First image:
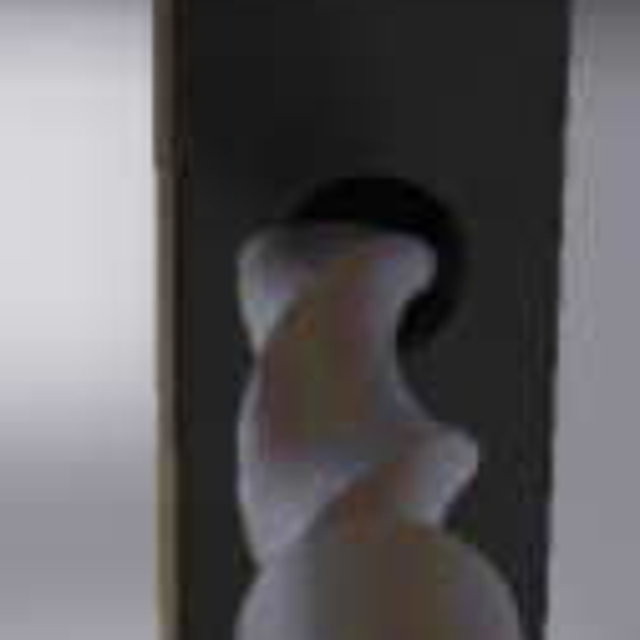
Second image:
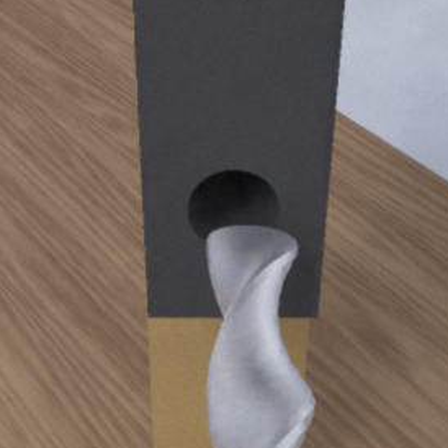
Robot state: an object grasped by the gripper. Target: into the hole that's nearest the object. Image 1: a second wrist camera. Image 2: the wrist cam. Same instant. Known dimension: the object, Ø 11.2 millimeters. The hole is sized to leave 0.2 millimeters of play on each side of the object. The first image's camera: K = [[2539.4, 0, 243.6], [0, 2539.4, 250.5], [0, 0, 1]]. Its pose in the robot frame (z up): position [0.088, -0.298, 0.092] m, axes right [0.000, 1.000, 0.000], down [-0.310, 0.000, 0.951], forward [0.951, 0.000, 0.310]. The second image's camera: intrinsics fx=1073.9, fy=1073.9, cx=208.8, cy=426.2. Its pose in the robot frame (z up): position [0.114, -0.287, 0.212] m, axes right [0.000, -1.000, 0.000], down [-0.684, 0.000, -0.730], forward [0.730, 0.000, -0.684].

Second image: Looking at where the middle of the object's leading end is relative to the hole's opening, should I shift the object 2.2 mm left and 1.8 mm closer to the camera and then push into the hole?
Yes. It's already straight, so go ahead.
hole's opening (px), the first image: (371, 268)
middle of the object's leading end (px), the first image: (336, 264)
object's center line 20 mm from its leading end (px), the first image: (349, 391)
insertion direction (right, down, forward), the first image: [0.00, -0.31, 0.95]
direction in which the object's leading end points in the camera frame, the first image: [0.00, -0.31, 0.95]
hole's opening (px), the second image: (233, 211)
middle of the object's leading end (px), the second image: (252, 242)
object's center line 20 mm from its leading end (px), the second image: (257, 345)
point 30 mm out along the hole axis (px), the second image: (238, 365)
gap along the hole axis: 4.5 mm
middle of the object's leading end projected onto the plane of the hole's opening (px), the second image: (251, 222)
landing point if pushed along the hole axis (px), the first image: (333, 240)
